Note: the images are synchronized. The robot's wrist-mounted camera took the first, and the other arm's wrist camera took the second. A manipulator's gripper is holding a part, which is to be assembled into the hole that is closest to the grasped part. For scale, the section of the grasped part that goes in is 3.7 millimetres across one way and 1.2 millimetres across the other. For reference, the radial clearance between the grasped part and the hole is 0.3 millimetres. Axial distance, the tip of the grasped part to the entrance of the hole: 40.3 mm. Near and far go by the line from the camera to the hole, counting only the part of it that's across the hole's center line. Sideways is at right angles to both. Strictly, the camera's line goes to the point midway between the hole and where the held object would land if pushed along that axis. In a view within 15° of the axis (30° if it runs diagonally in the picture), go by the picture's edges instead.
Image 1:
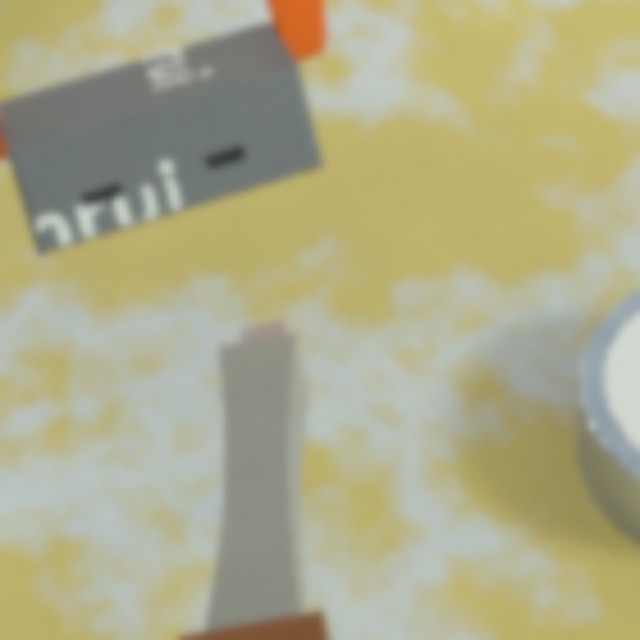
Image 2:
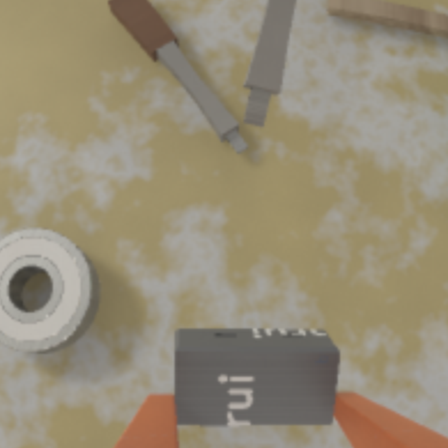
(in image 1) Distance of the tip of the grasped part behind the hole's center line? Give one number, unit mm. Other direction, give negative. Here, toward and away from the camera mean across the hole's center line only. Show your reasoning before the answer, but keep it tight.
Image 1: leading end at (264, 330), hole at (225, 157)
Image 2: leading end at (253, 124), hole at (225, 335)
Let g be the gap along the axis, d the offset away from image 1's camera, and s the offset to the right in image 1
s ≈ -3.8 mm
In image 1 it looks 14.4 mm out along the axis: 0.4 g + 0.92 d + 0.02 s = 14.4
In image 2 it looks 37.9 mm out along the axis: 0.95 g + 0.31 d - 0.08 s = 37.9
Solving: g = 40.1 mm, d = -1.7 mm
Final answer: -1.7

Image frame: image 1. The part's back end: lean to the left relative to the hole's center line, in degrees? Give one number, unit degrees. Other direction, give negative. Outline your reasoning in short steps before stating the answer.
Leading end at (264, 330)
30 mm back along its center line: (262, 545)
If it were straight, that would be at (349, 514)
The difference has a component of 92.3 px to the left
At about 14.24 px/mm, that's 92.3 / 14.24 = 6.5 mm
Its back end leans asin(6.5 / 30) = 13° that way, so its leading end points to the right
Final answer: 13
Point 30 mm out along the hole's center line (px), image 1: (286, 275)
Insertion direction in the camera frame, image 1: [-0.23, -0.26, 0.94]
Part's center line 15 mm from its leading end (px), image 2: (271, 46)
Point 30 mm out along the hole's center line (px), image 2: (229, 180)
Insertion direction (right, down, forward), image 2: [0.00, 0.95, 0.33]
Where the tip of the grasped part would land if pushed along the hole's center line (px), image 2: (247, 336)
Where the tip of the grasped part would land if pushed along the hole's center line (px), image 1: (185, 161)
